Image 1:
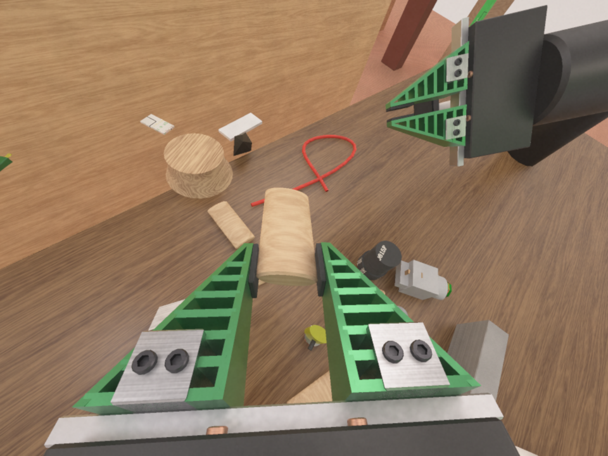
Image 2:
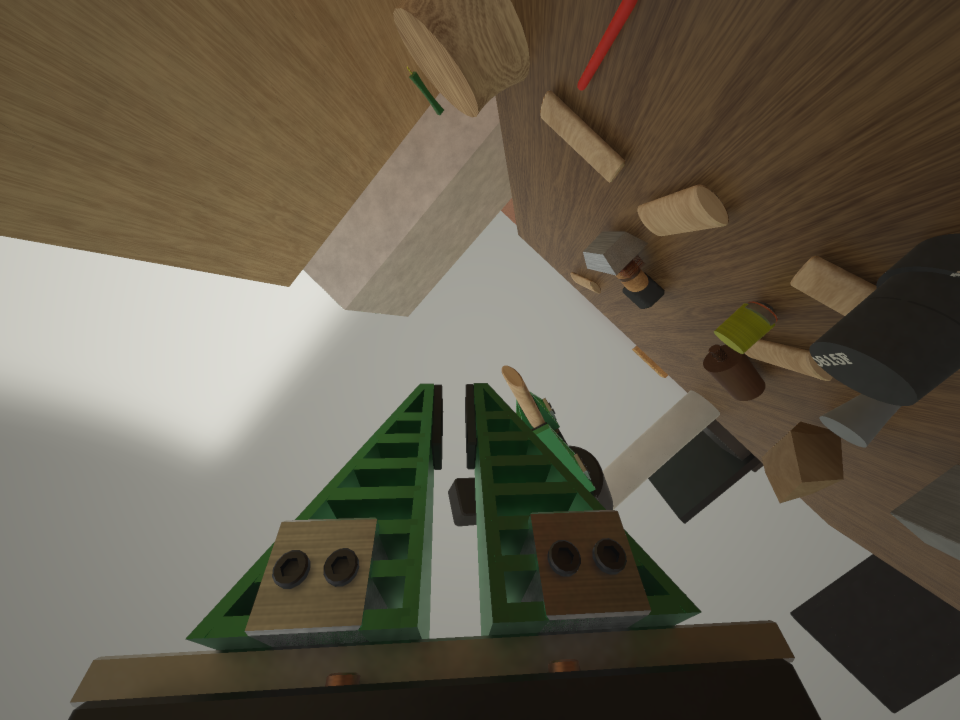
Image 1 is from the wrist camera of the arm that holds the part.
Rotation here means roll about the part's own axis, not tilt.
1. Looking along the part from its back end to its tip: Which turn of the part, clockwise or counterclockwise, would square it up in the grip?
counterclockwise
